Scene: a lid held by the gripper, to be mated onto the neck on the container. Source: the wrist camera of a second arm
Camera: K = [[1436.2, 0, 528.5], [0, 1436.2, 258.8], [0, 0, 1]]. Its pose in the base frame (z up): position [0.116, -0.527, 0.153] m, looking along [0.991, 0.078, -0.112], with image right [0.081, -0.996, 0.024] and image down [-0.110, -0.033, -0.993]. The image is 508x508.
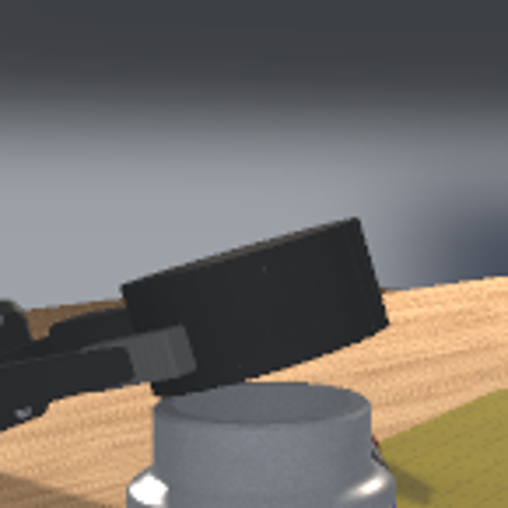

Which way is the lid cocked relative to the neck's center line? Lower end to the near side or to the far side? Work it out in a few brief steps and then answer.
If it were straight, the lid would be seen about 80° from end-on
It's seen about 84° from end-on
Its upper end leans 84 - 80 = 4° to the far side, so its lower end points to the near side
Final answer: Near side
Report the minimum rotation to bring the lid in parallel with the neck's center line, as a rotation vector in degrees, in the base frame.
[17, 1, 0]
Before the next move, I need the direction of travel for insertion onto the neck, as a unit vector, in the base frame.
[0.00, 0.00, -1.00]
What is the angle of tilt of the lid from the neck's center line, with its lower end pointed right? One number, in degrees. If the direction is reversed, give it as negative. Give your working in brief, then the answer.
Lower end at (273, 358)
20 mm back along its center line: (248, 276)
If it were straight, that would be at (273, 273)
The difference has a component of 24.9 px left
At about 4.34 px/mm, that's 24.9 / 4.34 = 5.7 mm
Its upper end leans asin(5.7 / 20) = 17° that way, so its lower end points right
Final answer: 17
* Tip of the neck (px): (263, 401)
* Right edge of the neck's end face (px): (367, 400)
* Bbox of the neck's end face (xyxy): [157, 381, 367, 424]
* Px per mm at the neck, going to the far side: 0.9
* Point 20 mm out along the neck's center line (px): (263, 317)
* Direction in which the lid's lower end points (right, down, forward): [0.27, 0.96, 0.09]
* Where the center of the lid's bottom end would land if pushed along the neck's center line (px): (273, 400)
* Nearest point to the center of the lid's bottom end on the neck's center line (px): (263, 358)
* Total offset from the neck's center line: 2.4 mm
